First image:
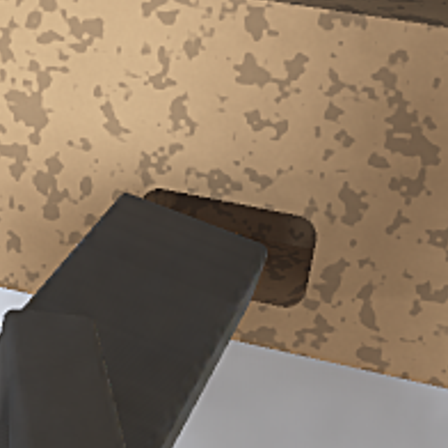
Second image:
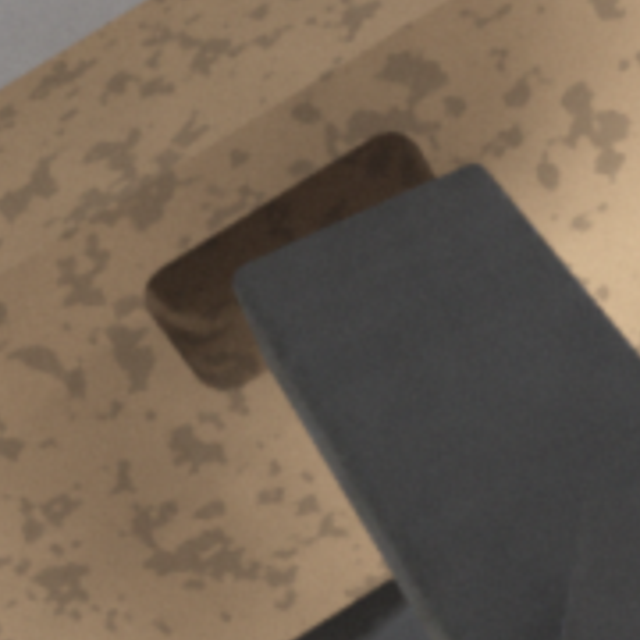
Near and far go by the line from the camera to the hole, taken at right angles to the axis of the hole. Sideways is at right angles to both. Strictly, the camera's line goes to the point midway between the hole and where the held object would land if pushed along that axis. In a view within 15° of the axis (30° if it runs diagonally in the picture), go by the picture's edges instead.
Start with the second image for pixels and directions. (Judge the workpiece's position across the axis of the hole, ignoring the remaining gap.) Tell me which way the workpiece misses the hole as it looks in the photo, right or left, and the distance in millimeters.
Right, 4.7 millimeters
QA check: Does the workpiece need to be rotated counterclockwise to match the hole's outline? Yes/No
Yes
